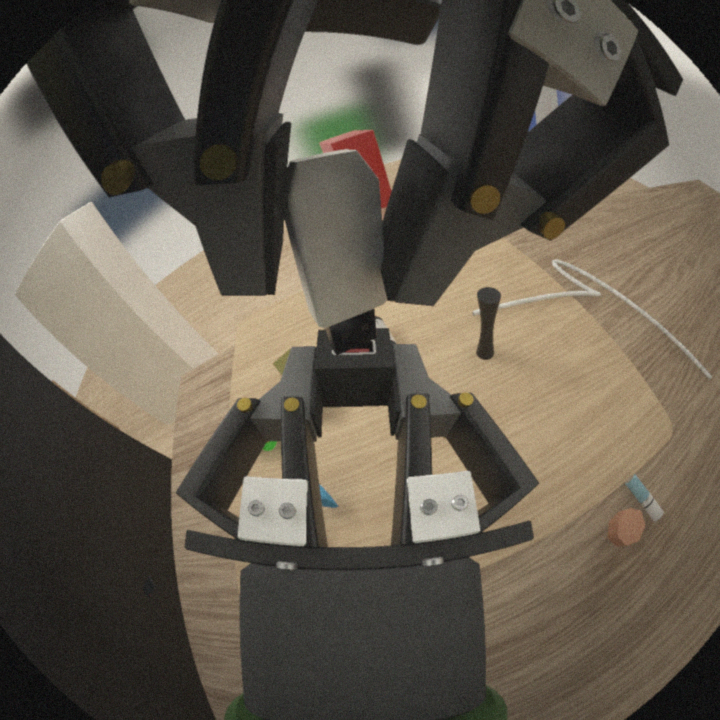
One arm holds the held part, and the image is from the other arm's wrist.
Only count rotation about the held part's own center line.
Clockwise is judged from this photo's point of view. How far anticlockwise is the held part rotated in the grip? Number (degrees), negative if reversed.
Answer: 19
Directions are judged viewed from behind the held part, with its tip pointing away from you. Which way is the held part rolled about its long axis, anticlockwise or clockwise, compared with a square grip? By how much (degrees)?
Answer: Anticlockwise, 19°
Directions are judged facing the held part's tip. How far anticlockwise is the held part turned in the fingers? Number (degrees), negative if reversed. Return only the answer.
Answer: -19
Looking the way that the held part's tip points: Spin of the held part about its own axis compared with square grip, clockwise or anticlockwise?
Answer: Anticlockwise
